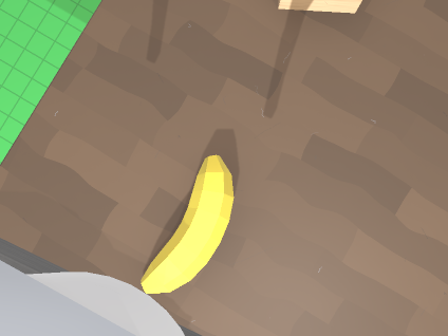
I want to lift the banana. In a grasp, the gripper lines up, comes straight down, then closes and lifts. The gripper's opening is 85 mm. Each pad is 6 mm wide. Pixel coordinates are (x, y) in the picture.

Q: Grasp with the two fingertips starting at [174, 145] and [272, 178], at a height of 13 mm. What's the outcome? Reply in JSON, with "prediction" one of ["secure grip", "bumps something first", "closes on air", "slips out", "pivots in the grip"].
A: {"prediction": "slips out"}
